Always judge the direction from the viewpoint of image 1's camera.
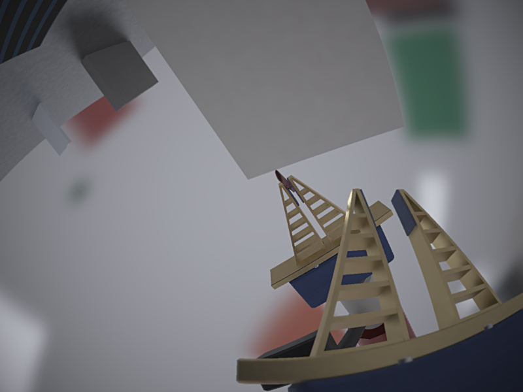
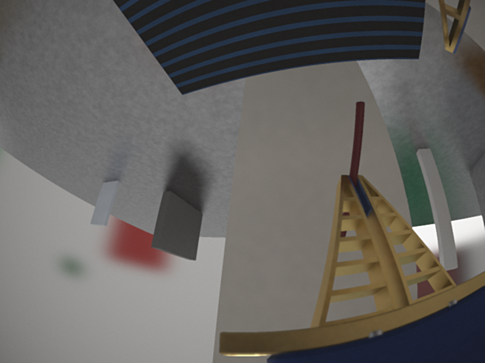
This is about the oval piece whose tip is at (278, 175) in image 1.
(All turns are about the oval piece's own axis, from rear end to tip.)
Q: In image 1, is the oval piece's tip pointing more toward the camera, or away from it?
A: Toward
